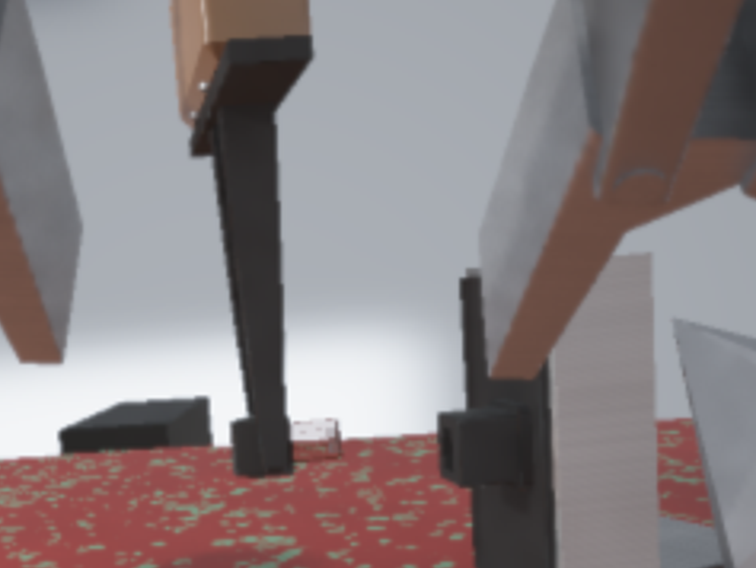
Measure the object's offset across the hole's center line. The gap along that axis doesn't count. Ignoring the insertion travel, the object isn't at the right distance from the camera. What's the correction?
Bring it closer to the camera.

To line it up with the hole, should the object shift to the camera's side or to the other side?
the camera's side

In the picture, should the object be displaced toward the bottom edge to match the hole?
Yes
